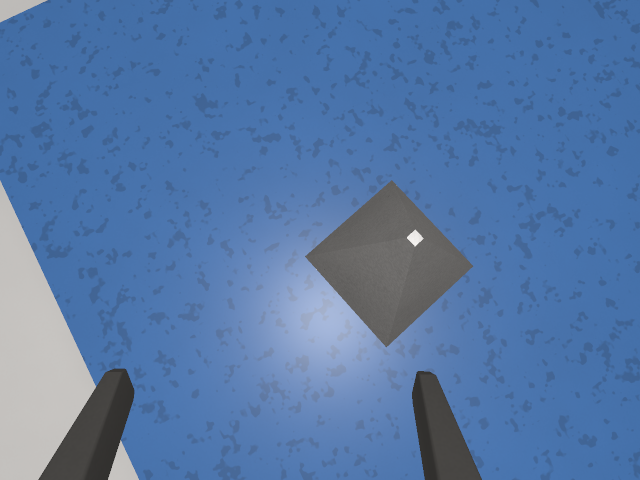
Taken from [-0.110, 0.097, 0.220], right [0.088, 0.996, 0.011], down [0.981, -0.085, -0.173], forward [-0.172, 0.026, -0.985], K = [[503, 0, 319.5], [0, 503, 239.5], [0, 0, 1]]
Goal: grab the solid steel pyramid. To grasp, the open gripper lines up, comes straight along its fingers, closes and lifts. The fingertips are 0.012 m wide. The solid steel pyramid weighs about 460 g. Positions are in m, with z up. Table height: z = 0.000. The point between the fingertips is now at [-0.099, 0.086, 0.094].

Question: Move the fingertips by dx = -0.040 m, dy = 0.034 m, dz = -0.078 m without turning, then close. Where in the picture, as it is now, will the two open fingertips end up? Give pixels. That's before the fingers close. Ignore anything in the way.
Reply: [279, 254] and [447, 255]

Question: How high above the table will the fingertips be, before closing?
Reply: 0.016 m

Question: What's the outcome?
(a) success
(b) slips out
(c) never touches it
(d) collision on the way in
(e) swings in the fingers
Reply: d
